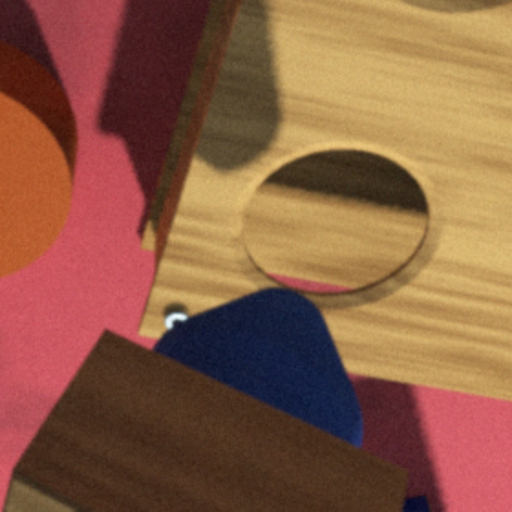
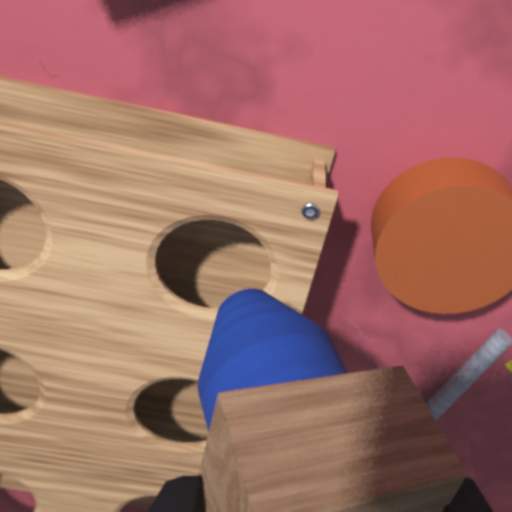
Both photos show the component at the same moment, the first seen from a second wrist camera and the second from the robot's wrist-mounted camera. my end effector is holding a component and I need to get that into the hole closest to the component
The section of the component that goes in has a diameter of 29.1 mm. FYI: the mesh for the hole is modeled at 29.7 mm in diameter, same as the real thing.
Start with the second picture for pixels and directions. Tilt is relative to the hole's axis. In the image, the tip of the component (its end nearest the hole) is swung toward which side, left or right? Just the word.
left

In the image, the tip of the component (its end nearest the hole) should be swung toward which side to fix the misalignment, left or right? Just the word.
right

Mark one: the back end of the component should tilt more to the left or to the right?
left

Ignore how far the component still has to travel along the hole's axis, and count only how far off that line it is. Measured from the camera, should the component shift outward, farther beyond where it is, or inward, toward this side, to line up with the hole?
Outward

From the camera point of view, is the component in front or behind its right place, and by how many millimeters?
In front, 5 mm

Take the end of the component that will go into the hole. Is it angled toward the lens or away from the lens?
Toward the lens

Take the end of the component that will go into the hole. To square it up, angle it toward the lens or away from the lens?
Away from the lens

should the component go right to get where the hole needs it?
no

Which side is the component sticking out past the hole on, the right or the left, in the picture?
right
